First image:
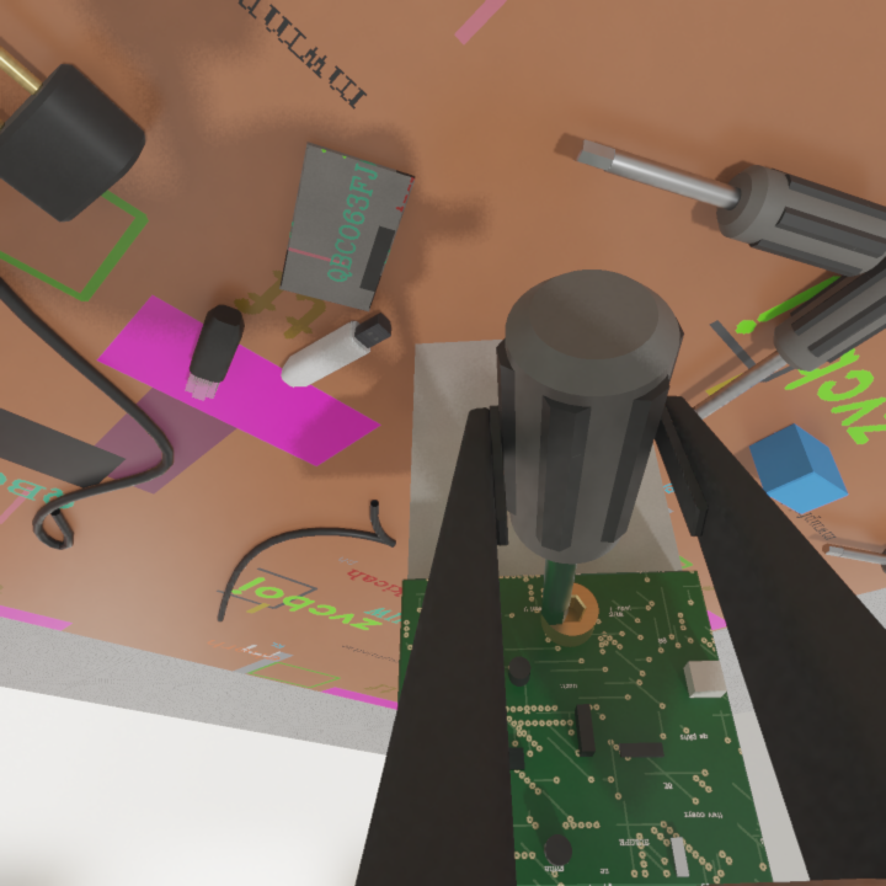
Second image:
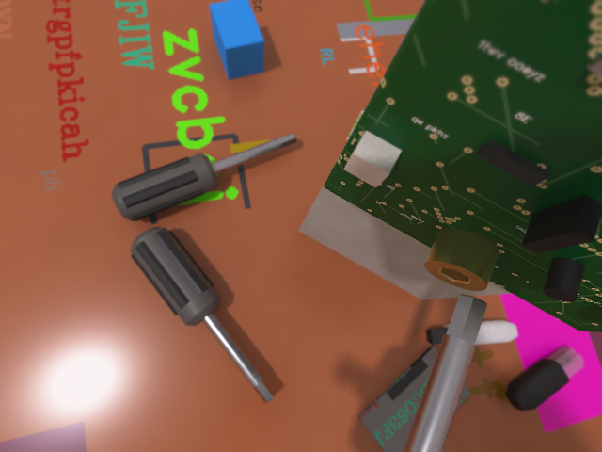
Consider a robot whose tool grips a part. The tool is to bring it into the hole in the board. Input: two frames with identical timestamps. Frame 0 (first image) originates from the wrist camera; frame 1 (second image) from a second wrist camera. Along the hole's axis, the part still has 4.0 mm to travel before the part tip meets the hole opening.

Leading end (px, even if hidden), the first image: (554, 614)
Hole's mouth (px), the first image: (570, 608)
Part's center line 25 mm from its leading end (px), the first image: (559, 575)
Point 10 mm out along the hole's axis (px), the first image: (573, 593)
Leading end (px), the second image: (473, 300)
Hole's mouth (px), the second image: (454, 276)
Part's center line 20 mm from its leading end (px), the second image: (444, 386)
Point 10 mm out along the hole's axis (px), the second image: (439, 314)
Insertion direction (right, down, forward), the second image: [0.47, -0.84, 0.27]
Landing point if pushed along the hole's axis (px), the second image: (478, 284)
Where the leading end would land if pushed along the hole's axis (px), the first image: (553, 619)
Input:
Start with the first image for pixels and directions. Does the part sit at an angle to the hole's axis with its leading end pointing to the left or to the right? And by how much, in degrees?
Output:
1° right
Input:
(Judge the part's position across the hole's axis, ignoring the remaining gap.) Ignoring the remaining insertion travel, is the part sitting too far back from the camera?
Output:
No.
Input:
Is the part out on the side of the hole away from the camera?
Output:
No
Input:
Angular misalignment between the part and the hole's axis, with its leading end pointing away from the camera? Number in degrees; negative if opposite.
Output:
1
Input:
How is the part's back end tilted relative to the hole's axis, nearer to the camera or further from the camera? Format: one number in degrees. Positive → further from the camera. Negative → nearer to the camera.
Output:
-1
